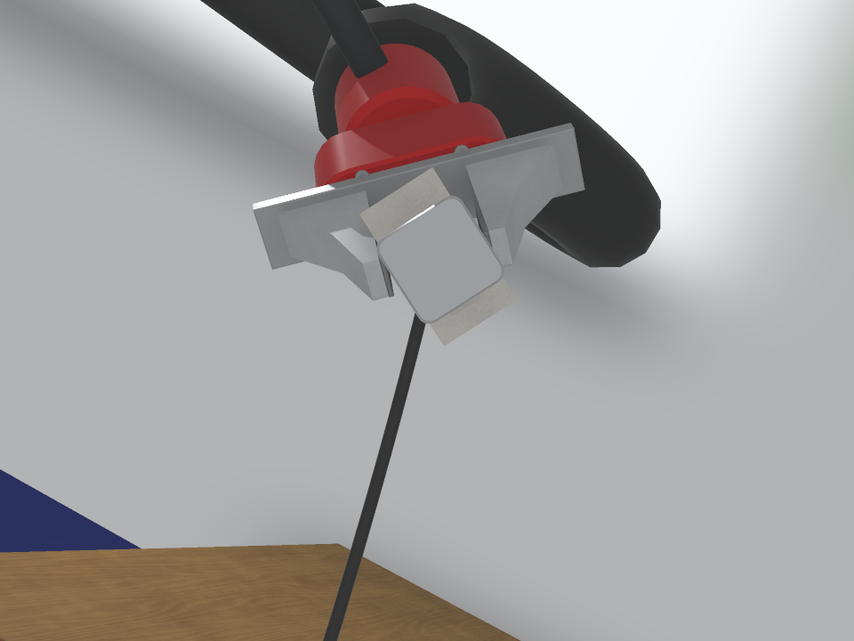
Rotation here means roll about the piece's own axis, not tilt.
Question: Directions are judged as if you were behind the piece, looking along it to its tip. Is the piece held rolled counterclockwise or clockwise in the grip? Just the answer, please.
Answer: Clockwise
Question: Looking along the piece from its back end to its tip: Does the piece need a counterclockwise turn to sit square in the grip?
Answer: Yes
